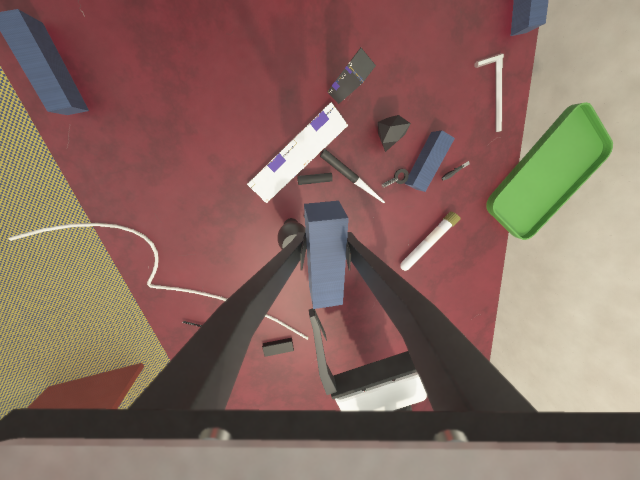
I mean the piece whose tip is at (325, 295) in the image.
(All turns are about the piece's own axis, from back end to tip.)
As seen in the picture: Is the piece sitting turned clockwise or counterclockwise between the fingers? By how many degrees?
Counterclockwise, 10 degrees

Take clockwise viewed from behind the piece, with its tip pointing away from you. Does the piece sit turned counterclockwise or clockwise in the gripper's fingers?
Counterclockwise
